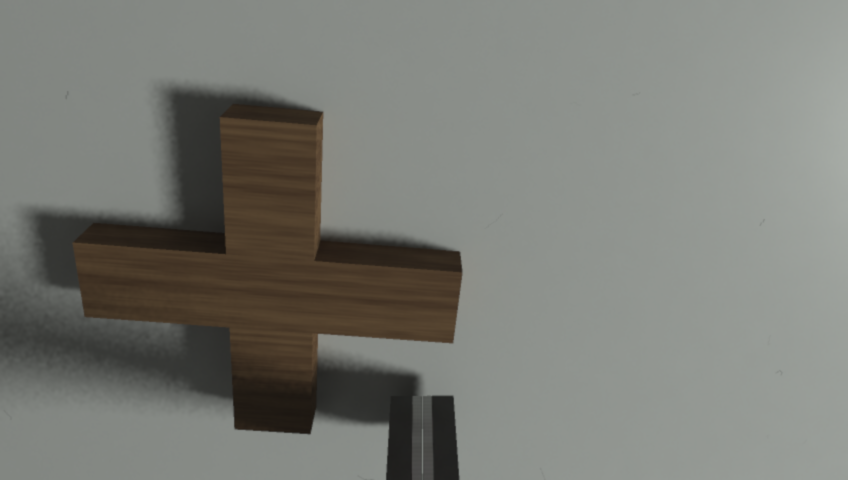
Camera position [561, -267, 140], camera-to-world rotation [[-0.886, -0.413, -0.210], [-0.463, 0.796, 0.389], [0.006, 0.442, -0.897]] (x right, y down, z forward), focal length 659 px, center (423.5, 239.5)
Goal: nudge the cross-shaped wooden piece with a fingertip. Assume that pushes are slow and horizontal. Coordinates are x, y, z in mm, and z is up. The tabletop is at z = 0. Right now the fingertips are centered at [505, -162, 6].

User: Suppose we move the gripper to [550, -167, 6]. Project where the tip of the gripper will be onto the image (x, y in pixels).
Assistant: [270, 339]

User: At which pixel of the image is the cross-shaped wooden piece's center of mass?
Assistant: [275, 283]

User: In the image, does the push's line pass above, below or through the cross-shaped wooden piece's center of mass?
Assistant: Below it

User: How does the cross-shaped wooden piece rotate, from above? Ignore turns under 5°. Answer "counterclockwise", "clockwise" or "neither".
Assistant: clockwise

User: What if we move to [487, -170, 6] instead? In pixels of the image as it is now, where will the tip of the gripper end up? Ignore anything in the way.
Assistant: [498, 423]
